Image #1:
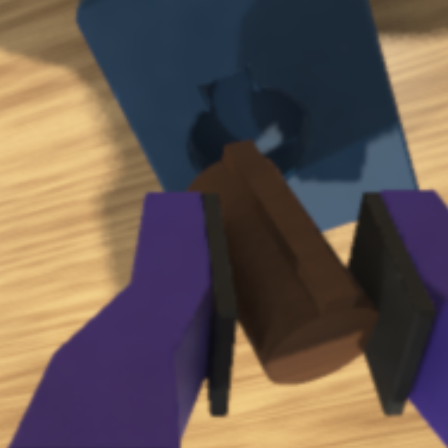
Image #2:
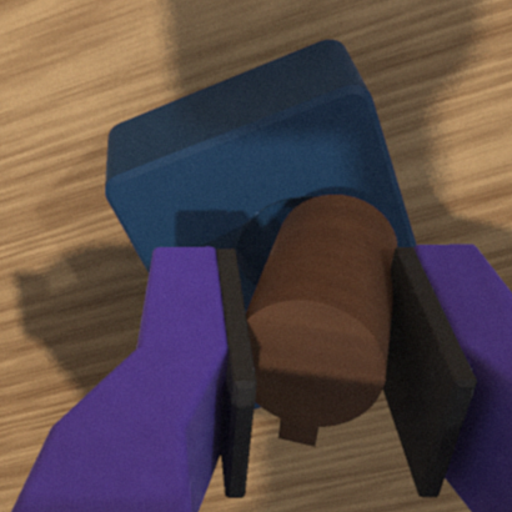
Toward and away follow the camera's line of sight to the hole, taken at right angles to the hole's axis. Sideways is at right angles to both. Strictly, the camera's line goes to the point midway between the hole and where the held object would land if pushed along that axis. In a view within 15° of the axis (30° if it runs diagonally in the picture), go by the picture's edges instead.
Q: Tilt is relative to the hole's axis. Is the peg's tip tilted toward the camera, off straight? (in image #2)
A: No.

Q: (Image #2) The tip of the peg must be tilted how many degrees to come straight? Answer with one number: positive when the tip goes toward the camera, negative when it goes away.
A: +15.8°

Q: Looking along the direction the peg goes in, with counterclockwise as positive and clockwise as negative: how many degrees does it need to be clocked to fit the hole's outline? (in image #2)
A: 23.3°

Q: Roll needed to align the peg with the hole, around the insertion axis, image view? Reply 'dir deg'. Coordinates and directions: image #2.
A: ccw 23.3

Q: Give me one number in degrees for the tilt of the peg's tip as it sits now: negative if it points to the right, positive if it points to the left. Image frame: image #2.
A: -14.2°

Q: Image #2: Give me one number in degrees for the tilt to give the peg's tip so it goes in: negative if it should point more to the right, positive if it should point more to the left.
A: +14.2°

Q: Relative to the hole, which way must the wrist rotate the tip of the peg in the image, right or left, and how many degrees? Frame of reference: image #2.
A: Left, 14.2 degrees

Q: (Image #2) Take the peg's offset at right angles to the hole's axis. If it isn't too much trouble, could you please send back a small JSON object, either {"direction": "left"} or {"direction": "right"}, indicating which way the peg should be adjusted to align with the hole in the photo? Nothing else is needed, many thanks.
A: {"direction": "left"}

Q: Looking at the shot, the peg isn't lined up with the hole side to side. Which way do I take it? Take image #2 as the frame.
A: Left

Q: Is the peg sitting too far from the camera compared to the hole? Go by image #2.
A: No

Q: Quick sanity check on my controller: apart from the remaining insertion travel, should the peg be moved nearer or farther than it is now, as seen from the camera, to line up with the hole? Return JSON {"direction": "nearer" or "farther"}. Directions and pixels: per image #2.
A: {"direction": "farther"}

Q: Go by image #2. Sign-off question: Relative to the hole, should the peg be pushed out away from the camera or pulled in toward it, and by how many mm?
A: Out away from the camera, 4.1 mm
